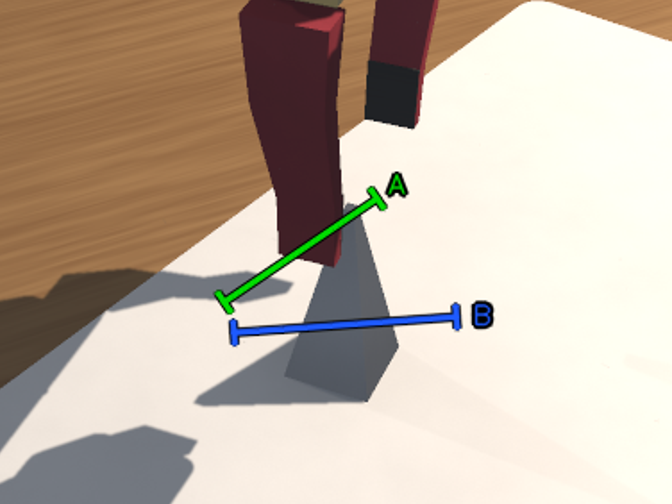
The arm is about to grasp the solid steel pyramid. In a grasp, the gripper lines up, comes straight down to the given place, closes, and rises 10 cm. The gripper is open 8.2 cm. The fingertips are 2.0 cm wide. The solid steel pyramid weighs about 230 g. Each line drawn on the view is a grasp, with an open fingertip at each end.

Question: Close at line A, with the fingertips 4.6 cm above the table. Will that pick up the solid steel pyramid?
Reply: No.
